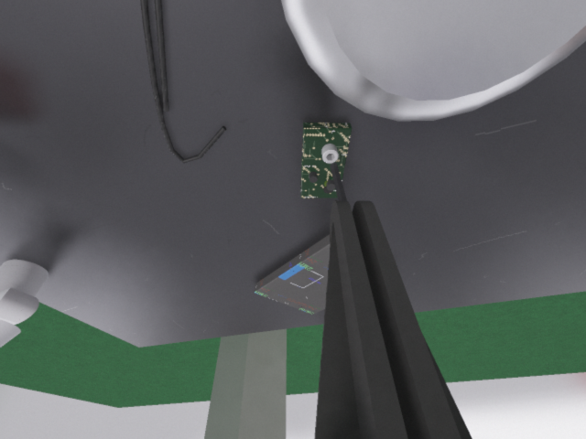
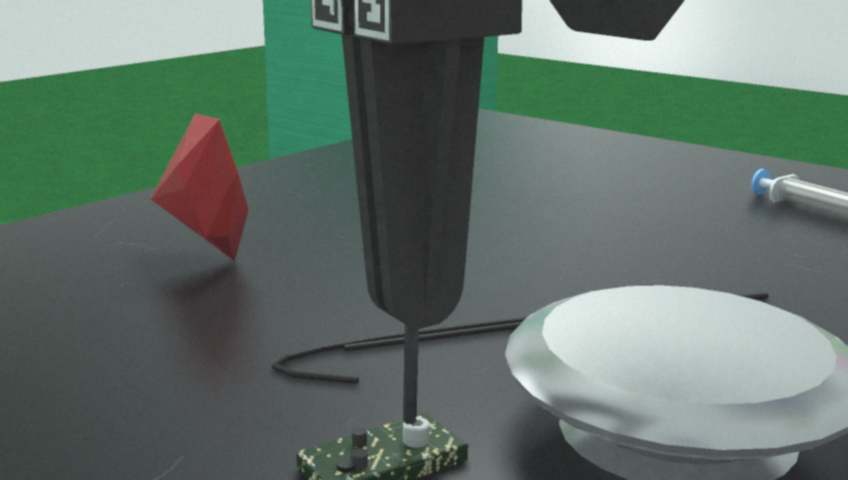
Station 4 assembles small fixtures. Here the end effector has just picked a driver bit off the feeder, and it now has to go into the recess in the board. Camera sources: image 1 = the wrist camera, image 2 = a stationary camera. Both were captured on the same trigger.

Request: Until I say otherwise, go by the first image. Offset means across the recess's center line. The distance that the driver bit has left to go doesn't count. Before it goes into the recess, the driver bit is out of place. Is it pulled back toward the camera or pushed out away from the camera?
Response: Pushed out
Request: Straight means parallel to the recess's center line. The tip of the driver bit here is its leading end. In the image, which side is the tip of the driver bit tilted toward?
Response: Left
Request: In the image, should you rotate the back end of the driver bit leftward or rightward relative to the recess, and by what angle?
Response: Leftward, 2°
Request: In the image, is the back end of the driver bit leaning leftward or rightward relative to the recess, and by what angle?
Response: Rightward, 2°
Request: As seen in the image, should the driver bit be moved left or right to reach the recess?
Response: Left
